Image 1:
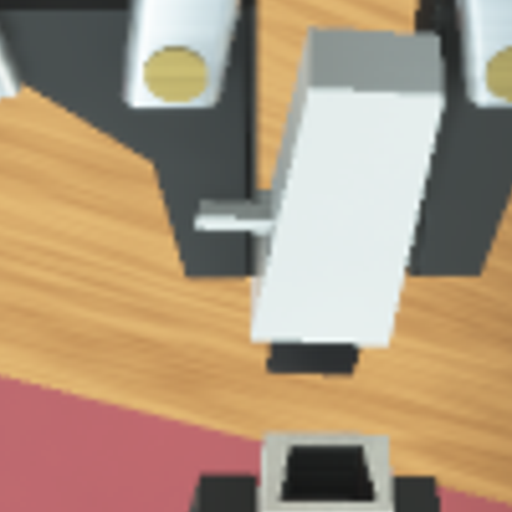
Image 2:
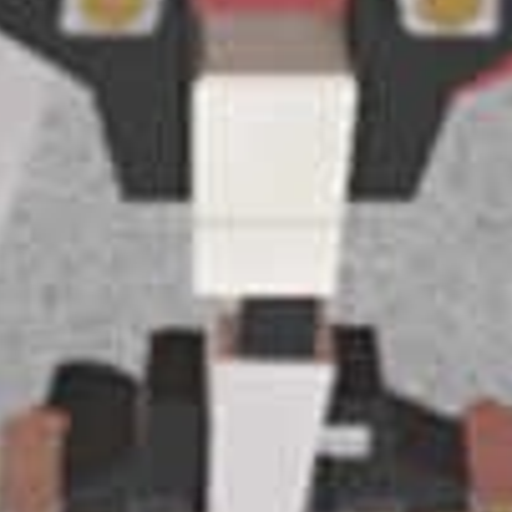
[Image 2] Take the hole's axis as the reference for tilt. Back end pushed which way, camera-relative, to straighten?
Away from the camera.
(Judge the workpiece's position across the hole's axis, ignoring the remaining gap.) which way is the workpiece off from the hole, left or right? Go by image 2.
right
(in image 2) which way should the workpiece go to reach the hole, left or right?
left
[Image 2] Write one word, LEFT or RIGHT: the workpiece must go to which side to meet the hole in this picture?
LEFT
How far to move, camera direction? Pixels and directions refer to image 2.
6 mm toward the camera.
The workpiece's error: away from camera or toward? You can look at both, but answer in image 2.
Away from the camera.
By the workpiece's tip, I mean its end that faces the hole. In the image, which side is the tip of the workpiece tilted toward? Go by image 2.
Right
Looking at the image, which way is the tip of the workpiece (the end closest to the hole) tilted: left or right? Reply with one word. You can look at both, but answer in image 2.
right
